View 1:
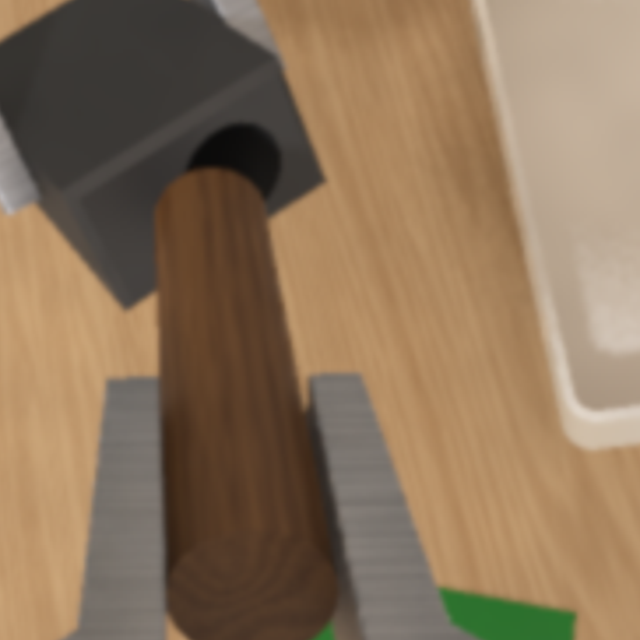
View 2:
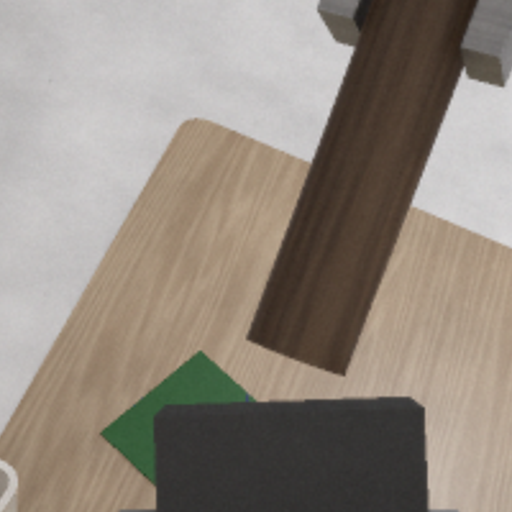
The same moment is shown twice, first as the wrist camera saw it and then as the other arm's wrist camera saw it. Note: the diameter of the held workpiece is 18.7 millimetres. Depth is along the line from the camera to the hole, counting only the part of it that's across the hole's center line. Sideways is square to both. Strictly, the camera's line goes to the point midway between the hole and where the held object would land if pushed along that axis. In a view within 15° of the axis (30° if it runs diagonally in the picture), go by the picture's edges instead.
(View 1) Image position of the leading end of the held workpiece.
(210, 219)

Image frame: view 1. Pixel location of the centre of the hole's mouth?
(233, 173)

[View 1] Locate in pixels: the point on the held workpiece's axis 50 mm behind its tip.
(229, 396)

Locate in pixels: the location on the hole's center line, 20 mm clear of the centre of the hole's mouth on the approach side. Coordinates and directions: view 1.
(291, 222)

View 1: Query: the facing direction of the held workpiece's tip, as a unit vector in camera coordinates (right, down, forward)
[0.01, -0.44, 0.90]

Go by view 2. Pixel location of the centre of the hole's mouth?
(246, 402)

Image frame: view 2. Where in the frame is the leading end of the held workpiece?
(295, 356)

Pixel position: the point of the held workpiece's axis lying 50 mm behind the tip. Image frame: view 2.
(398, 86)

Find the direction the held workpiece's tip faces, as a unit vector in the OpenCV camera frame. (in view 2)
[-0.35, 0.93, 0.08]

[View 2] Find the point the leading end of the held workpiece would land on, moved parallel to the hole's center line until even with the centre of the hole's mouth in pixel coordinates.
(296, 400)

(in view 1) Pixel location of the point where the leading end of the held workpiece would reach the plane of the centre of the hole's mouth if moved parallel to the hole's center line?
(190, 200)

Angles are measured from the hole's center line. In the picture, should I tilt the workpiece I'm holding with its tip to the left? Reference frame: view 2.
No

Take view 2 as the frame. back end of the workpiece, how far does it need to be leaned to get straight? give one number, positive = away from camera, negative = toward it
+7°

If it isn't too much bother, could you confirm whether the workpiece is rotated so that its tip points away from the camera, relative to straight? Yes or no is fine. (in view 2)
Yes
